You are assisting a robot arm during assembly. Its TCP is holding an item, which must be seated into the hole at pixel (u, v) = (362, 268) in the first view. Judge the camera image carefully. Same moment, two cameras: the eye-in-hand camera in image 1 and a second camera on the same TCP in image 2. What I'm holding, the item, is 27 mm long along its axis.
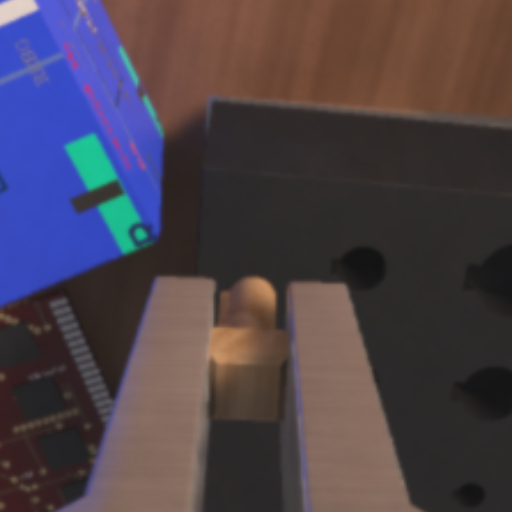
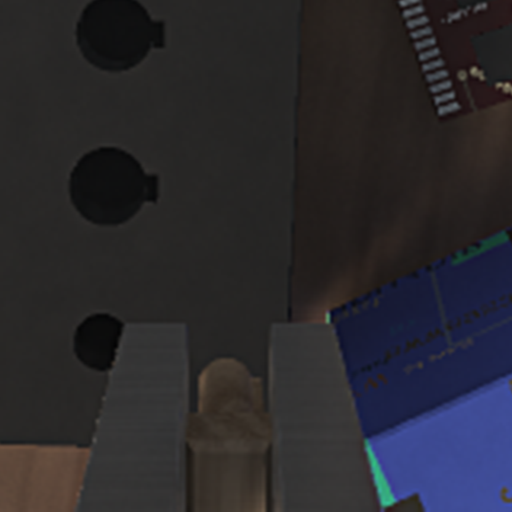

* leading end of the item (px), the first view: x=252, y=298
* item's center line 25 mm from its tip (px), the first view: x=247, y=384
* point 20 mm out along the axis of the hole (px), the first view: x=374, y=325
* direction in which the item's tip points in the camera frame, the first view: [-0.03, -0.43, 0.90]
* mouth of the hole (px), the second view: x=101, y=342
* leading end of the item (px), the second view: x=225, y=385
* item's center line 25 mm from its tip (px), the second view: x=229, y=480
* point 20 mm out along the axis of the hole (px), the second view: x=86, y=405
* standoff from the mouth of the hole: 13.3 mm
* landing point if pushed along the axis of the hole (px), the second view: x=225, y=344
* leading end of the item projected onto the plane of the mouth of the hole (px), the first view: x=252, y=262

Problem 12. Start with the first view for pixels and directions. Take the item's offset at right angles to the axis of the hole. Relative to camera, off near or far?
Near

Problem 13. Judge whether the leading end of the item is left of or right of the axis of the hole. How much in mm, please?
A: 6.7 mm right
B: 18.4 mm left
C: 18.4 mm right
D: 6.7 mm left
B

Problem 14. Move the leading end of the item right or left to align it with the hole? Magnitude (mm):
right, 18.4 mm

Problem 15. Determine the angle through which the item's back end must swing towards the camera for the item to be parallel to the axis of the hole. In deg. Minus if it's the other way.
0

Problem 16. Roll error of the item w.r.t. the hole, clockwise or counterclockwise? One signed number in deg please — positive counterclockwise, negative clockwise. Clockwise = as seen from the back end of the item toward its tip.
2

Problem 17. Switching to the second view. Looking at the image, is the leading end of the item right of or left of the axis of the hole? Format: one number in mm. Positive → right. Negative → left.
18.6

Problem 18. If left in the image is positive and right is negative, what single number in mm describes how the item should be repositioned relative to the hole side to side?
+18.6 mm
